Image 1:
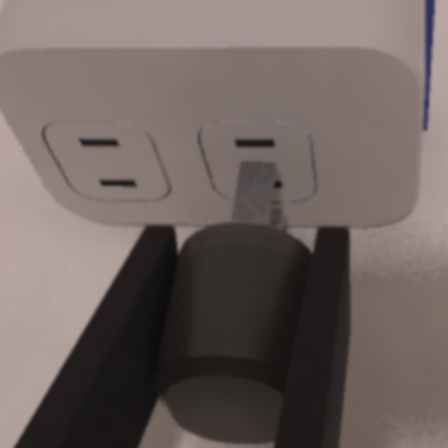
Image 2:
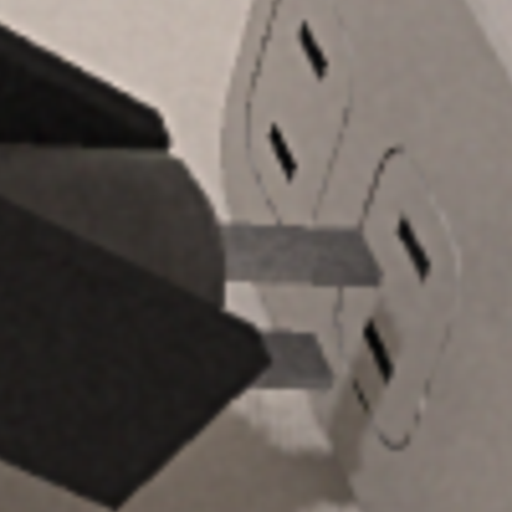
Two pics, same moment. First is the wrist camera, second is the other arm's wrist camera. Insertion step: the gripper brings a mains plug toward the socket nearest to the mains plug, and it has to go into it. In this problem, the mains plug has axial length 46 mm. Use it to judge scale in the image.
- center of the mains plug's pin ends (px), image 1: x=262, y=186
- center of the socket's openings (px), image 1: x=259, y=164
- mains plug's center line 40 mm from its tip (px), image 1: x=236, y=376
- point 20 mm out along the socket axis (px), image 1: x=249, y=256
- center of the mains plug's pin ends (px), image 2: x=347, y=310
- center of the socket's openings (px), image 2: x=395, y=300
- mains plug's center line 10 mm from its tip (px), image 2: x=248, y=306
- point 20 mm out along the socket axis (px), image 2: x=190, y=310
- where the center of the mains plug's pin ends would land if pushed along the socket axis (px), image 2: x=399, y=307
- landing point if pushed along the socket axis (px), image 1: x=265, y=164

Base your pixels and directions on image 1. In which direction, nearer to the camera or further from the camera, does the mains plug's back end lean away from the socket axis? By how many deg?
nearer, 6.1 deg

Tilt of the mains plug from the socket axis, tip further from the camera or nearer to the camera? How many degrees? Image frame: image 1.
further, 6.1 deg

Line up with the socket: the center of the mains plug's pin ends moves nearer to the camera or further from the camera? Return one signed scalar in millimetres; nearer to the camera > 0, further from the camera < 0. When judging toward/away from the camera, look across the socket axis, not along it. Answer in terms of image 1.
-0.2

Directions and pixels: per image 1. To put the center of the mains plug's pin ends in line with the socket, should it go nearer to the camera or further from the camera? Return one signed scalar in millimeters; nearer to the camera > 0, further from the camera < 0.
-0.2
